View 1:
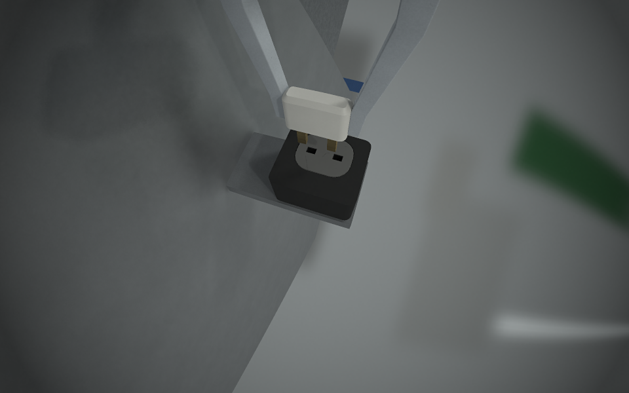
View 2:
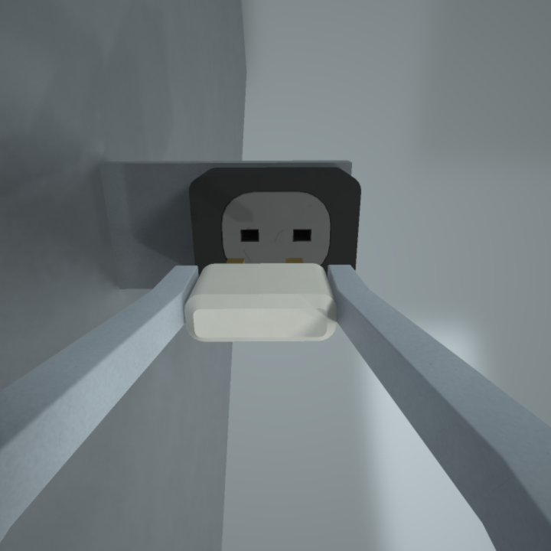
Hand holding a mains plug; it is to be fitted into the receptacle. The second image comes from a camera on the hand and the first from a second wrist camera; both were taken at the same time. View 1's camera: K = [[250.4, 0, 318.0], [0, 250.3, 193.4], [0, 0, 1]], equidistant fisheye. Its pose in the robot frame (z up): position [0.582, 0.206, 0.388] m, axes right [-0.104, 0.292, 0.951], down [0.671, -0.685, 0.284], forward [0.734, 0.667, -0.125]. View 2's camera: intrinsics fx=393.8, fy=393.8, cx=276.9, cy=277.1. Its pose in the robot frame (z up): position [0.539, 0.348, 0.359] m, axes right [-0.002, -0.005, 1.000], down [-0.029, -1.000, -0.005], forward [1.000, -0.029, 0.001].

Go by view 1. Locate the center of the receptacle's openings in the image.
x=324, y=154
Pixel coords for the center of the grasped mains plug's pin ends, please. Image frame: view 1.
x=317, y=145
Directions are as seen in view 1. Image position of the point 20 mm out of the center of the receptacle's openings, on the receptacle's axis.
x=325, y=139
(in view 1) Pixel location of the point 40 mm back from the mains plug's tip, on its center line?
x=316, y=107
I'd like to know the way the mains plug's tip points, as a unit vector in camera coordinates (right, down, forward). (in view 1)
[0.00, 0.40, 0.92]
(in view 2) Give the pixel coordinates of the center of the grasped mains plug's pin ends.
x=265, y=262
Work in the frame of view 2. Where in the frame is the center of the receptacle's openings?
x=275, y=235
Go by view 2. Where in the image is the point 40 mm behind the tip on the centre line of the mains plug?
x=261, y=308
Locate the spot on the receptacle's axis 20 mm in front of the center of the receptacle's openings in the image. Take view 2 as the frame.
x=275, y=249
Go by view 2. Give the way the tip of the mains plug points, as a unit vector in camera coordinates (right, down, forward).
[0.00, -0.36, 0.93]
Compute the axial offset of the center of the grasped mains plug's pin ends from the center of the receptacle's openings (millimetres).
18.2 mm
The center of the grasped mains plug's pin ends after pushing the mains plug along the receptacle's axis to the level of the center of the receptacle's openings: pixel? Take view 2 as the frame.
x=266, y=248
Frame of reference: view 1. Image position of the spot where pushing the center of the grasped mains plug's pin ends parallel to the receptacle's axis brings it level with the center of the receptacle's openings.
x=317, y=158
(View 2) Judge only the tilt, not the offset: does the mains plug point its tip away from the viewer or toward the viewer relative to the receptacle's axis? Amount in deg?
0°
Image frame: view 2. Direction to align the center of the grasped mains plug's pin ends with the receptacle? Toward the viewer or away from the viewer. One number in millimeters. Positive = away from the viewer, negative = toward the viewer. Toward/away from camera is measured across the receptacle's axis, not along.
-6.0
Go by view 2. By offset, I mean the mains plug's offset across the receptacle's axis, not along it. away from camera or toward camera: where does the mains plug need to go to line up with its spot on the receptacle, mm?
toward camera, 6.0 mm
